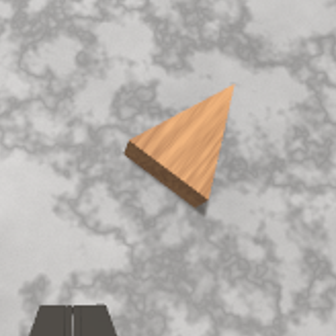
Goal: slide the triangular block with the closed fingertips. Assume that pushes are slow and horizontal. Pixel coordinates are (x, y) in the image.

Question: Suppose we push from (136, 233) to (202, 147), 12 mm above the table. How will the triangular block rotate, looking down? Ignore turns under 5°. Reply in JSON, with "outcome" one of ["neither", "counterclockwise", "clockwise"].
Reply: {"outcome": "counterclockwise"}

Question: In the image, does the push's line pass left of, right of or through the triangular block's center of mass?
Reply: Right of it

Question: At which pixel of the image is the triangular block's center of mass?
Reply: (184, 147)
